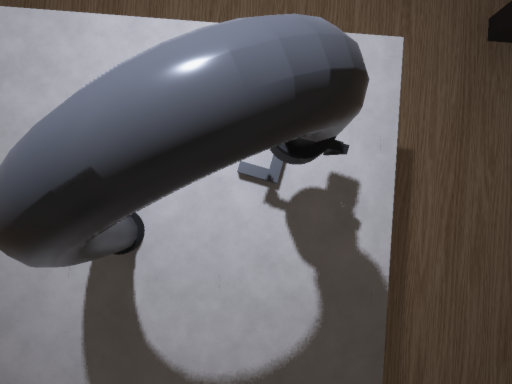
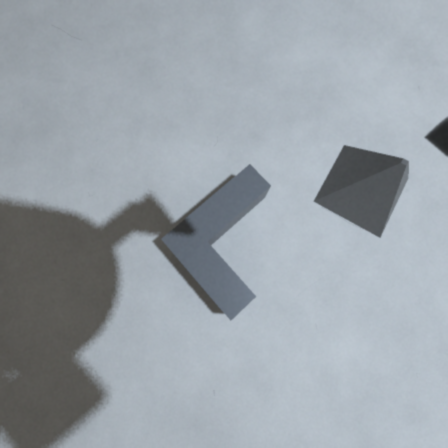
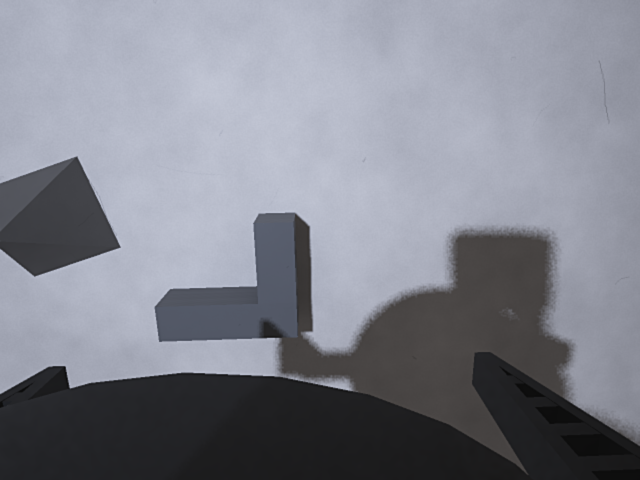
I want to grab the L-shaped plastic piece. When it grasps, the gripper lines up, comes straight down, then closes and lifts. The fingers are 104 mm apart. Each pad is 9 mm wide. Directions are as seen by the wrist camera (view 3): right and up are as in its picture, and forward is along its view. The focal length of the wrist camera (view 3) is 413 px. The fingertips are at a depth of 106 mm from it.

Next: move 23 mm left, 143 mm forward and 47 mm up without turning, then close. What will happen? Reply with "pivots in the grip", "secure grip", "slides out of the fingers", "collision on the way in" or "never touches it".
secure grip
